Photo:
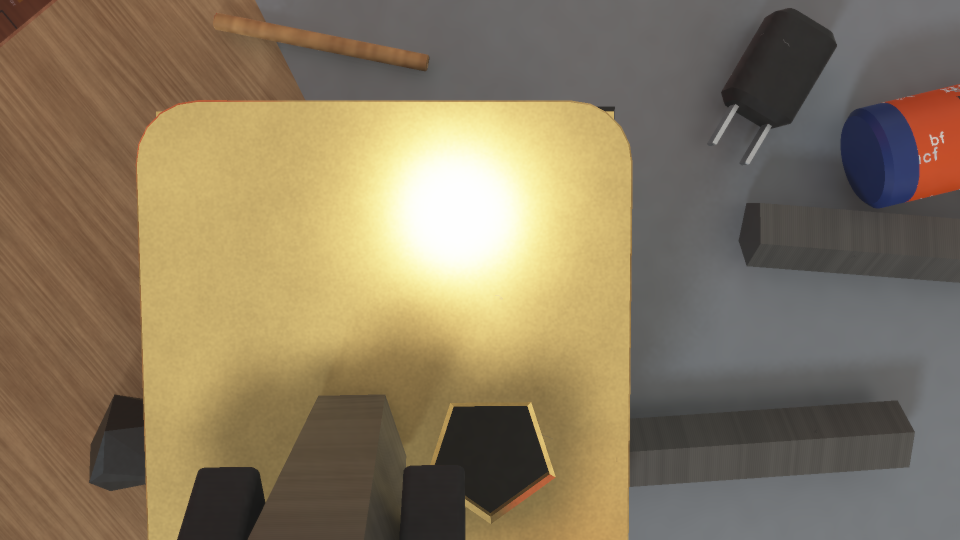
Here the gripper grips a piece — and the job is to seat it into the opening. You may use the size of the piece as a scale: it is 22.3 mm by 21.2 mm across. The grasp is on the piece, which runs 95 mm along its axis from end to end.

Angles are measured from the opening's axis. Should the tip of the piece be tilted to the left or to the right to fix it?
The tip should be tilted to the right.
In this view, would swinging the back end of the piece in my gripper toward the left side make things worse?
No
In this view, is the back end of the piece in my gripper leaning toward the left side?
No
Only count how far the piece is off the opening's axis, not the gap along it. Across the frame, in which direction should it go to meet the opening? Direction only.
right
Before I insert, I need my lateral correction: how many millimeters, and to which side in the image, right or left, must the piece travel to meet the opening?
29 mm, right
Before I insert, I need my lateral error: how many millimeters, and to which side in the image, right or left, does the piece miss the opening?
29 mm, left
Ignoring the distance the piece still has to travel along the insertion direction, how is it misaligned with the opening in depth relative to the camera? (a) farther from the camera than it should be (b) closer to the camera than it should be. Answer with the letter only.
b
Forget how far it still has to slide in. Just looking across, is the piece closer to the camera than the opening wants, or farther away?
closer
